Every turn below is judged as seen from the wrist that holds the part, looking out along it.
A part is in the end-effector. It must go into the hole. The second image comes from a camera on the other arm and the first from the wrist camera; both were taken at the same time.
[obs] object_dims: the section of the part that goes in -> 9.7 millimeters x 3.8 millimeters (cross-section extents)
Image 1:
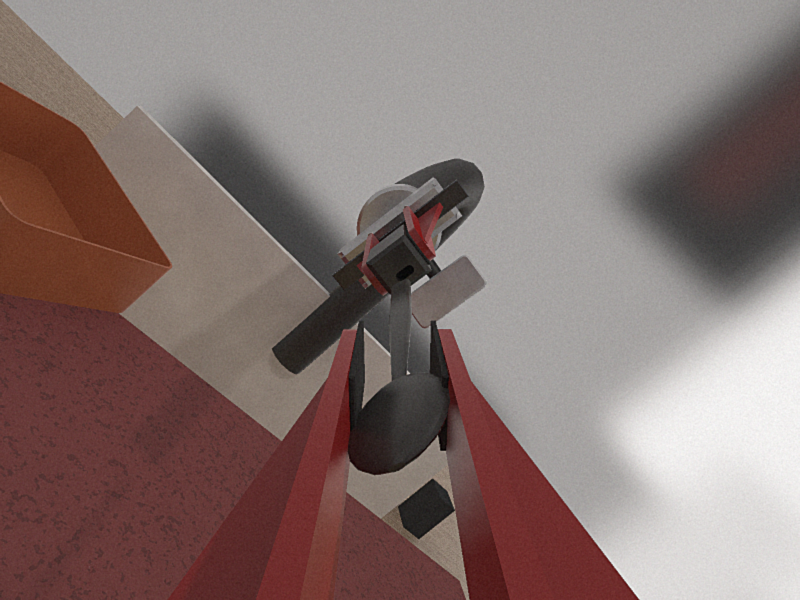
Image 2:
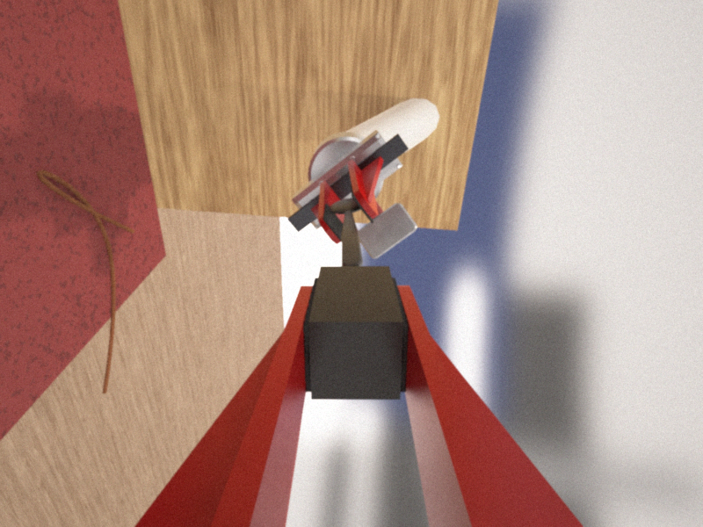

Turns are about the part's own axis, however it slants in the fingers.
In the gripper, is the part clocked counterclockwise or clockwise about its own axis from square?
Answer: Counterclockwise
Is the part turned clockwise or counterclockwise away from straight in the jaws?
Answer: Counterclockwise
